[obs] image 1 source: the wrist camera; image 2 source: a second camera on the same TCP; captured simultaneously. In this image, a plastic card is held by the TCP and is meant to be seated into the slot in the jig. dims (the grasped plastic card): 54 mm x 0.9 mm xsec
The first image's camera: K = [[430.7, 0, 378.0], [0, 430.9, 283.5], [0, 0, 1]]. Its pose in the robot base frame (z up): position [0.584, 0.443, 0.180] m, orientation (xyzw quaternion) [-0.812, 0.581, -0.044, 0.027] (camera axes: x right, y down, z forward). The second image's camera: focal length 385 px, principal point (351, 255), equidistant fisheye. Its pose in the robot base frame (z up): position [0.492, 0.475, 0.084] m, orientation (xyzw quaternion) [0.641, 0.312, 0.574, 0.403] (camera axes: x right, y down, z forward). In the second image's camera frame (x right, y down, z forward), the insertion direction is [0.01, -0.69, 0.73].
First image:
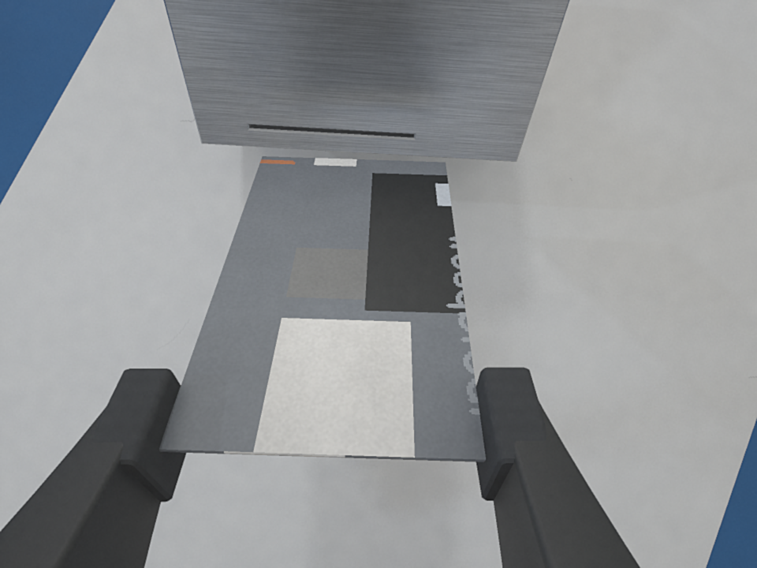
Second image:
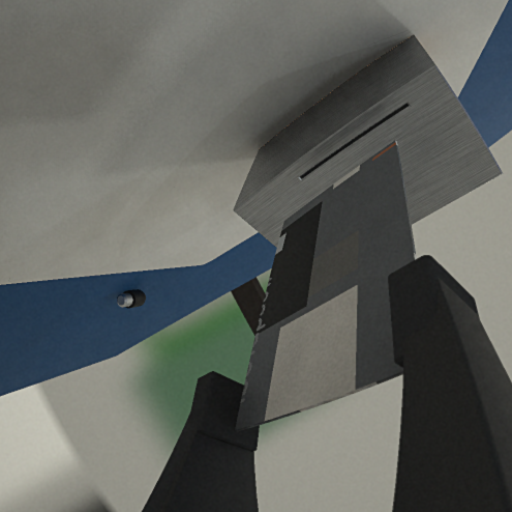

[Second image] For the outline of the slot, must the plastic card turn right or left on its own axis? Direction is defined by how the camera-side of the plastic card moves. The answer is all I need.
right
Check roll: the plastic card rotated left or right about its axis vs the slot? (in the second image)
left
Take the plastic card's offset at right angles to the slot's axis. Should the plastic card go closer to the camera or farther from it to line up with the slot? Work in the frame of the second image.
Closer
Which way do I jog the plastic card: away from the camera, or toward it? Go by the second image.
toward
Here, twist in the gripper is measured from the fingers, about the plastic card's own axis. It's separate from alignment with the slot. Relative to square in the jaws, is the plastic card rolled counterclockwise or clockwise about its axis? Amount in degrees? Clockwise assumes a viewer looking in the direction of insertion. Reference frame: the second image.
1° clockwise
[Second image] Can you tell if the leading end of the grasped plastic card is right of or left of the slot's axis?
left
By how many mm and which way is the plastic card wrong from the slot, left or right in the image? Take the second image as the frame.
4.8 mm left
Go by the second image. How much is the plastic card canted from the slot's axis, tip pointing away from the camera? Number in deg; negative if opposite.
2
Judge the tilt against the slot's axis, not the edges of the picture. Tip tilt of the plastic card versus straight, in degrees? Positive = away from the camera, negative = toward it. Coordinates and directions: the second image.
+2°
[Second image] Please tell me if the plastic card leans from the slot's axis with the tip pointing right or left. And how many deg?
1° right
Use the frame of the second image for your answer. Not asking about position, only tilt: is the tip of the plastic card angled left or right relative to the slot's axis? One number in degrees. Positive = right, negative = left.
1
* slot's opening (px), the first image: (332, 131)
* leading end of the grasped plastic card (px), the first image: (354, 160)
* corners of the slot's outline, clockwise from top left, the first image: (251, 125), (411, 134), (411, 138), (252, 129)
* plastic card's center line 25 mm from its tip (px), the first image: (348, 215)
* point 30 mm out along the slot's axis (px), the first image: (323, 184)
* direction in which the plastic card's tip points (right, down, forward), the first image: [0.02, -0.76, 0.65]
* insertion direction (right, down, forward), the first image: [0.01, -0.73, 0.68]
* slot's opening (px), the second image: (351, 142)
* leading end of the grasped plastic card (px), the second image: (336, 183)
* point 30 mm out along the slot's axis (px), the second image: (350, 183)
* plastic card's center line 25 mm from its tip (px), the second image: (331, 224)
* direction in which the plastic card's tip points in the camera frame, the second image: [0.02, -0.66, 0.75]
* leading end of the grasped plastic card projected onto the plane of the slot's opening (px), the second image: (338, 157)
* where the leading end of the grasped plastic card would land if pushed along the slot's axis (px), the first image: (356, 127)
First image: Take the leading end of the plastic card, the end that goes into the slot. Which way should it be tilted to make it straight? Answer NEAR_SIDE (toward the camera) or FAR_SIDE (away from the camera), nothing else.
FAR_SIDE
